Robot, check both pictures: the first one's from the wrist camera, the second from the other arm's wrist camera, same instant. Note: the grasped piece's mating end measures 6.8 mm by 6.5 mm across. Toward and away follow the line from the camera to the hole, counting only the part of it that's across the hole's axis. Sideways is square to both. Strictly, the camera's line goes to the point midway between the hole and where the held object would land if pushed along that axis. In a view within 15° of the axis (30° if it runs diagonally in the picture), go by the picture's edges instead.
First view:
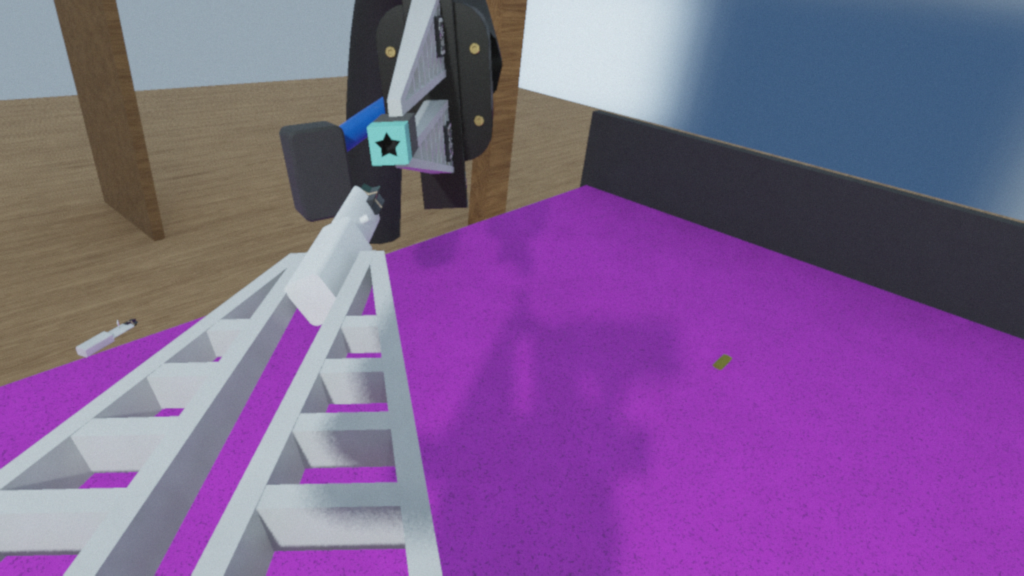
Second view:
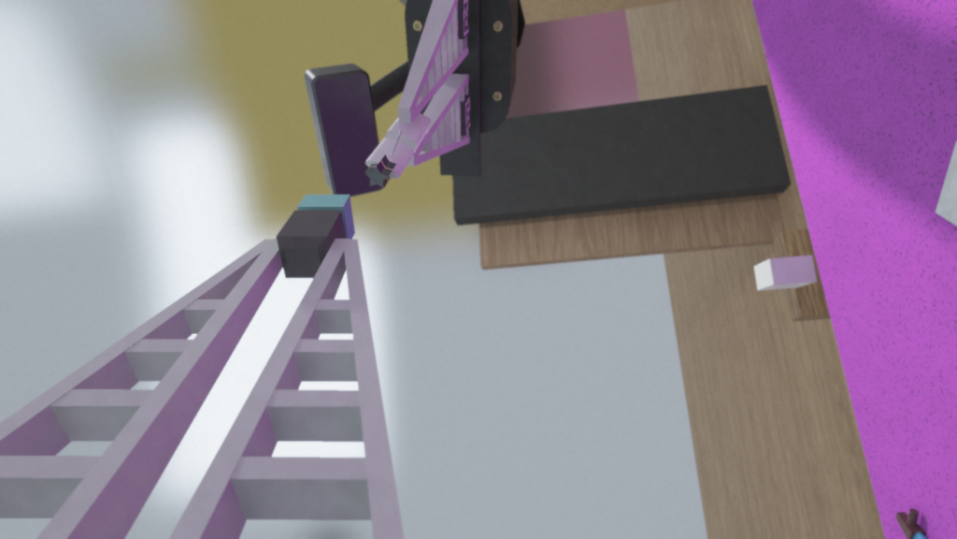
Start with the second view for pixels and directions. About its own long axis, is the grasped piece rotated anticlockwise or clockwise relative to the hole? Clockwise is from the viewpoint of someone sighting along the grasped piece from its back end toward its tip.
anticlockwise
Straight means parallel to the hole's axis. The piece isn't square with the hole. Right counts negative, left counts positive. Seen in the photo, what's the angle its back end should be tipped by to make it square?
4°
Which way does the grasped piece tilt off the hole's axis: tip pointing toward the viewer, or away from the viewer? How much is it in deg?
4 degrees away
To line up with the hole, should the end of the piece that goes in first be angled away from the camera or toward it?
toward
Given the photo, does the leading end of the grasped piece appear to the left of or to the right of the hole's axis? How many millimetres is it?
6.1 mm right
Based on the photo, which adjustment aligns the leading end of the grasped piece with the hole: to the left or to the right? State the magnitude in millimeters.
6.1 mm left
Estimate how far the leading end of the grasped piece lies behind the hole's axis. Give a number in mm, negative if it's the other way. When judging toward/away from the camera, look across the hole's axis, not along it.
-6.0
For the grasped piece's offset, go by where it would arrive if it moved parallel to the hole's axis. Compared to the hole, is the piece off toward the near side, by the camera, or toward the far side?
Toward the near side, 6.0 mm.
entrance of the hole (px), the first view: (388, 145)
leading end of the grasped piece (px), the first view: (371, 194)
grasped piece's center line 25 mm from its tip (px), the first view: (348, 238)
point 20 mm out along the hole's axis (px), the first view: (374, 162)
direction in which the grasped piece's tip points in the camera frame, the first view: [0.00, -0.53, 0.85]
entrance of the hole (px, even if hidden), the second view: (330, 214)
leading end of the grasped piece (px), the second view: (376, 178)
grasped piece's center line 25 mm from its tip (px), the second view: (398, 147)
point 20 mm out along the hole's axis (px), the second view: (348, 183)
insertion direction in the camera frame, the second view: [-0.01, 0.52, -0.86]
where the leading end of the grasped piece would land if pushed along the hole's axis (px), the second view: (363, 207)
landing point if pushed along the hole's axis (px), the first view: (385, 175)
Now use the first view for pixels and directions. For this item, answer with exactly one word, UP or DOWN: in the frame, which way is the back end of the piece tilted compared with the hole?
DOWN
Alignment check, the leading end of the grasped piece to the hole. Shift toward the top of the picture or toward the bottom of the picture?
up
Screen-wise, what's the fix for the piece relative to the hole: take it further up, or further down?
Take it further up on the screen.
